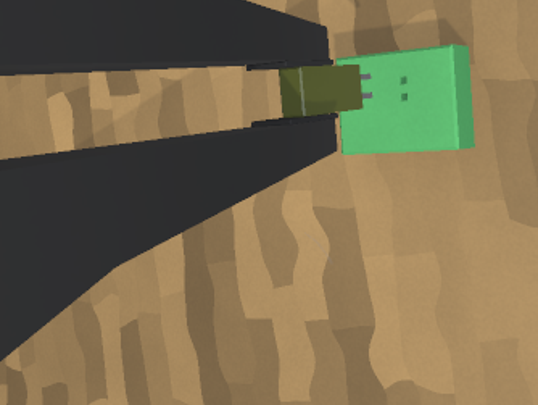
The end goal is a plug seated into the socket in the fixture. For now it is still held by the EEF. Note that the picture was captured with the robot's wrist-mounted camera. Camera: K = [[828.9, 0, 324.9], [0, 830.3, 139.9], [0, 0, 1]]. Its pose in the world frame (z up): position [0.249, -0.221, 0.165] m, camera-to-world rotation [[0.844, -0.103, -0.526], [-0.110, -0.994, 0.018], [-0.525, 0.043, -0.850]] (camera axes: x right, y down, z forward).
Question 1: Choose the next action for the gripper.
Tilt the plug's back end 3° toward the top of the picture, pivoting on its tip. Shift the plug 0.0023 m to the far side. Then push it straight in.
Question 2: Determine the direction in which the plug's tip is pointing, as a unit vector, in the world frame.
[0.01, 0.05, -1.00]
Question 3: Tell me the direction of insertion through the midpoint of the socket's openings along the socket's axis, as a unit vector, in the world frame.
[0.00, 0.00, -1.00]
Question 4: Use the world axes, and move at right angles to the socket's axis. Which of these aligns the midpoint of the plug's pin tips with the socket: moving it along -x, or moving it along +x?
-x
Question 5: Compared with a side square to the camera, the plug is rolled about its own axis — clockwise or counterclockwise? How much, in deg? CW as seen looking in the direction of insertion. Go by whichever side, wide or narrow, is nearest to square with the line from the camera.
0°
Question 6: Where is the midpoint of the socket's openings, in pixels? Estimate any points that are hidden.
(403, 88)
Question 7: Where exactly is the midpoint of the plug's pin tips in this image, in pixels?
(369, 85)
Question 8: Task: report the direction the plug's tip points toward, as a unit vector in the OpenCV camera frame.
[0.53, -0.10, 0.84]
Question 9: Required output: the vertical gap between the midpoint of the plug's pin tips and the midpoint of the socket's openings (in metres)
0.0190 m
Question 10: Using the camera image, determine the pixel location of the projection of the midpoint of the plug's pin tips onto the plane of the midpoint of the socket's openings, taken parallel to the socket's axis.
(413, 87)
